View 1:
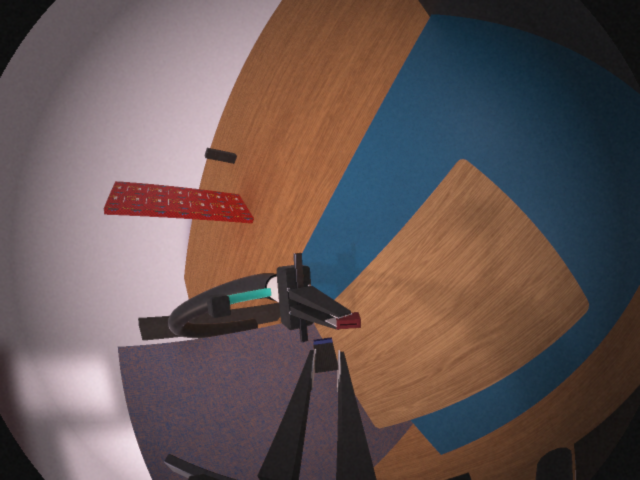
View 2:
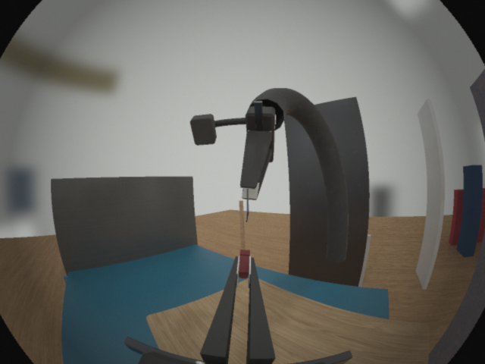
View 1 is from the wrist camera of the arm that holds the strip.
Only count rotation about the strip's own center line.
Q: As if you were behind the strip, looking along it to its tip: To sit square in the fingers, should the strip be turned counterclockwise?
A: No
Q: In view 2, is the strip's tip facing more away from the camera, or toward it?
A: Toward
